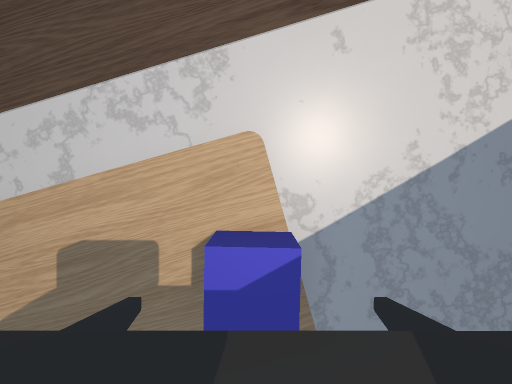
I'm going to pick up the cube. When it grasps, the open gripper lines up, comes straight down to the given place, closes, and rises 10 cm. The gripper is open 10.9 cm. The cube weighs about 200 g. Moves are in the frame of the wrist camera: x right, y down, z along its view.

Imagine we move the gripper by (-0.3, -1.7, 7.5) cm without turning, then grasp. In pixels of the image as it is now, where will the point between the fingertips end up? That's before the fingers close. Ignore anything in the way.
(252, 241)

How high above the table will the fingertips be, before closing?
3.7 cm

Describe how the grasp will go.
It's held firmly, and lifts cleanly.

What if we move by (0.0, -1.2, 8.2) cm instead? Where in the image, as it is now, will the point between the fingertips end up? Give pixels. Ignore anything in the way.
(256, 248)

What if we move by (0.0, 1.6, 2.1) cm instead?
(257, 319)

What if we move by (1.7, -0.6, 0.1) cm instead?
(294, 289)

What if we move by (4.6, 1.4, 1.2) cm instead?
(348, 323)
